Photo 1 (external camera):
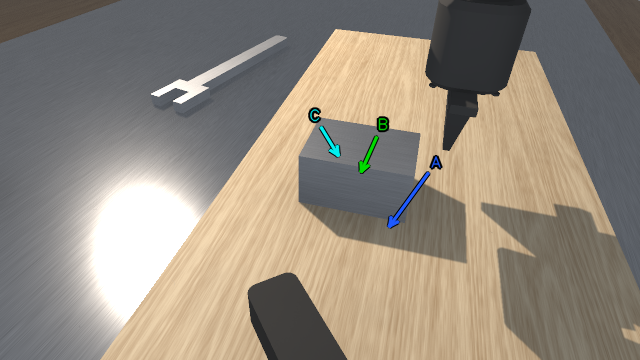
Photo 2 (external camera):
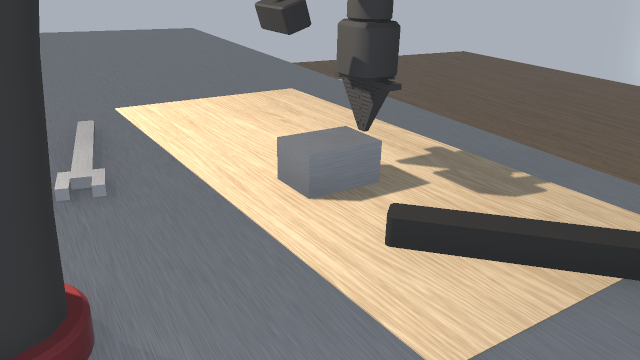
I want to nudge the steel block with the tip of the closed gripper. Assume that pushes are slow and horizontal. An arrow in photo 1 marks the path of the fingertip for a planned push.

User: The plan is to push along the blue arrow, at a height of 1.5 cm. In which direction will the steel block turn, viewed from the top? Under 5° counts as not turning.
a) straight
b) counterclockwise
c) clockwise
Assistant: c
